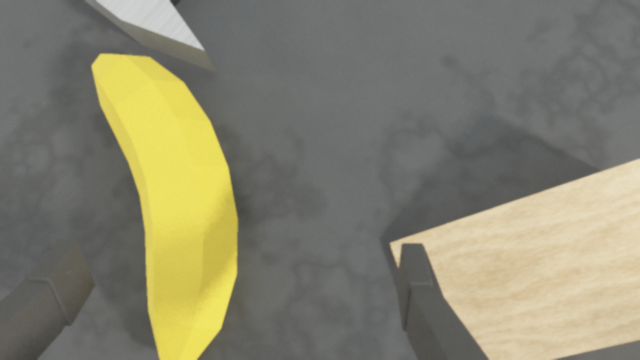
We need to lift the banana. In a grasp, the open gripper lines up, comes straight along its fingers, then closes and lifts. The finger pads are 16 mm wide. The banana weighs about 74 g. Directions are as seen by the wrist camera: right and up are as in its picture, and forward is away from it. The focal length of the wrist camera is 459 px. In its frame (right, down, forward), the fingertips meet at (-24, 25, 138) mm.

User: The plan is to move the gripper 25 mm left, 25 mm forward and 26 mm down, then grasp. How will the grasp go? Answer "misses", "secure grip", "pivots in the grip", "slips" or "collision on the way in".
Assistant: slips

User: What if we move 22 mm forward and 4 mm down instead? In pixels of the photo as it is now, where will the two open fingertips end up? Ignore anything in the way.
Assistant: (119, 261) and (387, 264)

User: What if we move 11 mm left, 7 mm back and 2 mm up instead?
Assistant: (39, 260) and (364, 264)
